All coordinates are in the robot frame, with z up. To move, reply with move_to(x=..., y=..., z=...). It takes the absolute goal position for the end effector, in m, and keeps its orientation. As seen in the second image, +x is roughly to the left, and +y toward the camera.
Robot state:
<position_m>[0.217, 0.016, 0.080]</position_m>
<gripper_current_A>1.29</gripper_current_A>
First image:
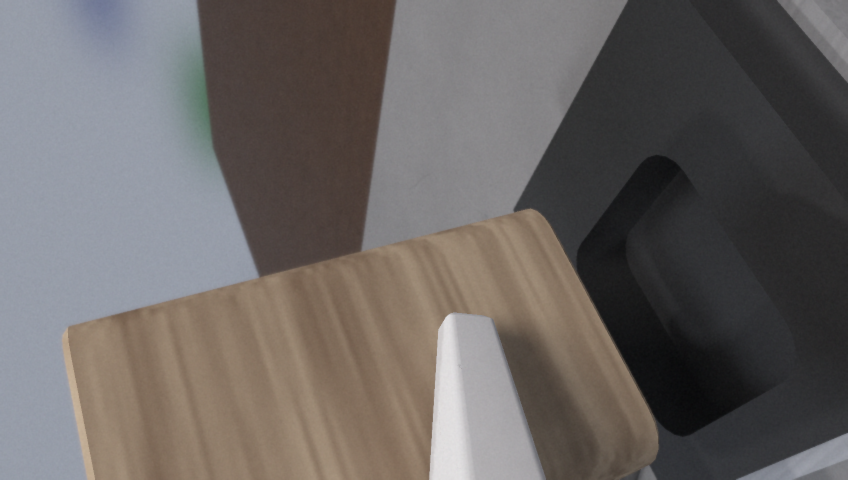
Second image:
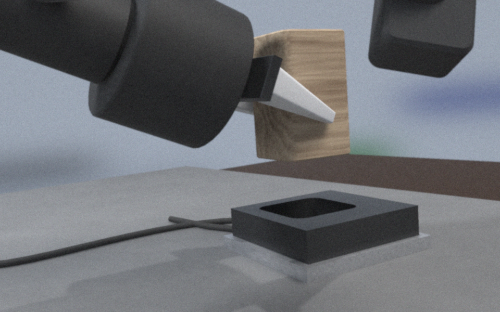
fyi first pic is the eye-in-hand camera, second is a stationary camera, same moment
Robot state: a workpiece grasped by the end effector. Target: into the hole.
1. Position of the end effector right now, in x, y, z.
[0.217, 0.016, 0.080]
